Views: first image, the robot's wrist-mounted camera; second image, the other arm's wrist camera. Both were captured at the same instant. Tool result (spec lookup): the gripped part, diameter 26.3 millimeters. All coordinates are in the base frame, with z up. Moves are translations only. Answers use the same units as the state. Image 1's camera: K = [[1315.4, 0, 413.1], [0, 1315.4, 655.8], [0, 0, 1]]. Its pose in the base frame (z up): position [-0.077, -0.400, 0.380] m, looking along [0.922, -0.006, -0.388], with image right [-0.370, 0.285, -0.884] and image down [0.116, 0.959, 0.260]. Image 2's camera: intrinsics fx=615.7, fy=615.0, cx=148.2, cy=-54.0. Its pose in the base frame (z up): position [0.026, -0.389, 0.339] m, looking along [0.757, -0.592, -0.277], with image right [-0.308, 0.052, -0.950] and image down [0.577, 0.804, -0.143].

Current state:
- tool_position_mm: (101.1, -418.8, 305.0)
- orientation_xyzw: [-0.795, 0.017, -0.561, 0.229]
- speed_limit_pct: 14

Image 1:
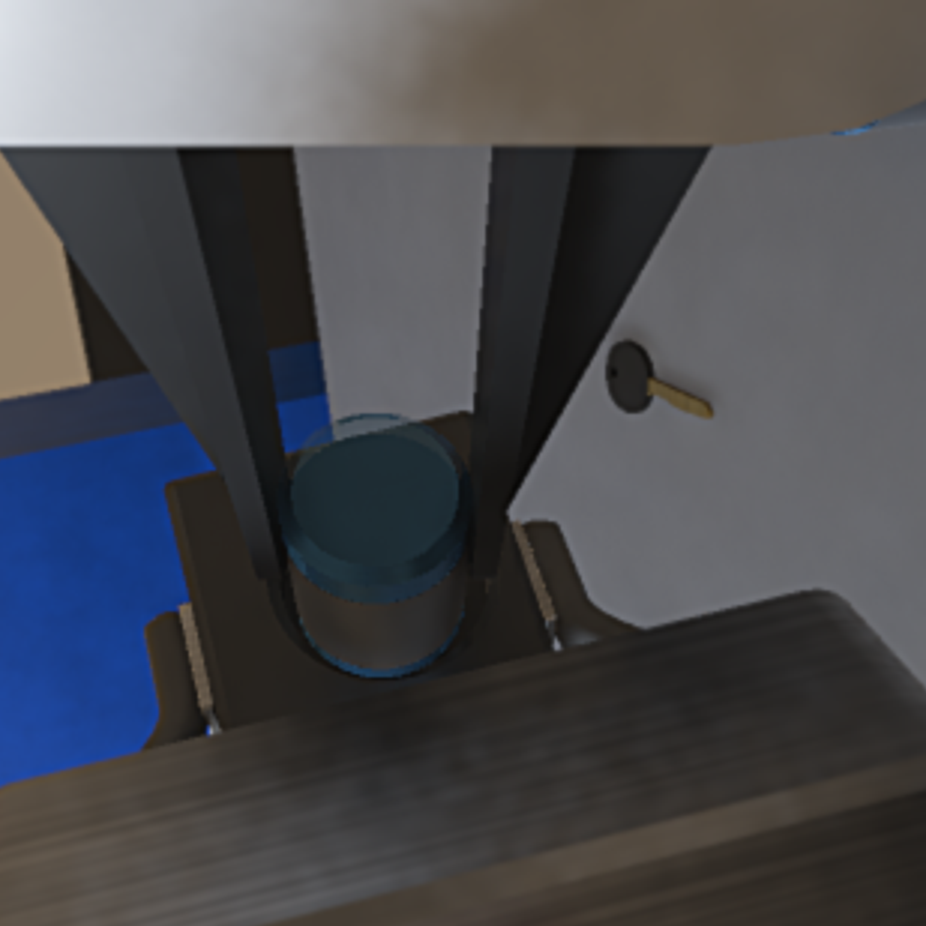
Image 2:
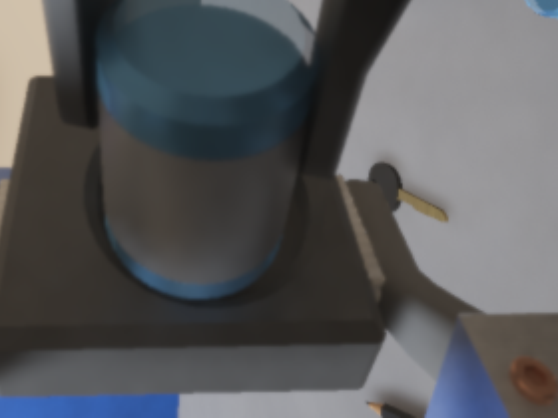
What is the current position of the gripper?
(101.1, -418.8, 305.0)
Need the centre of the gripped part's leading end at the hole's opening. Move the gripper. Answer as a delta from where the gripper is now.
(2.8, -5.5, -3.4)
